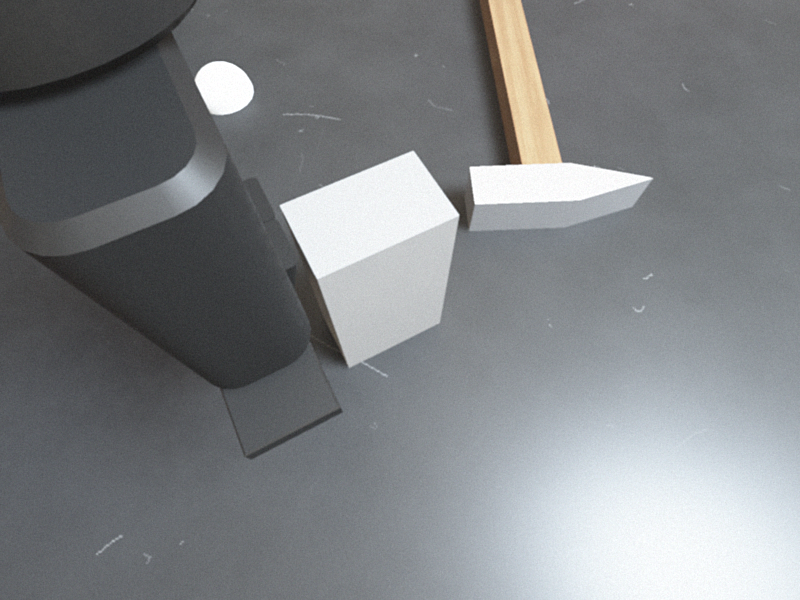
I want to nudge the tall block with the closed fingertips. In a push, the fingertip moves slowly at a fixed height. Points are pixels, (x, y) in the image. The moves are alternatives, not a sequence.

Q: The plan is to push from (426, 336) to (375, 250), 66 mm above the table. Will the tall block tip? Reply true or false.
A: true

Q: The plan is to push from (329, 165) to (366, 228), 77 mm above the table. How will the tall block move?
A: It starts to tip over.
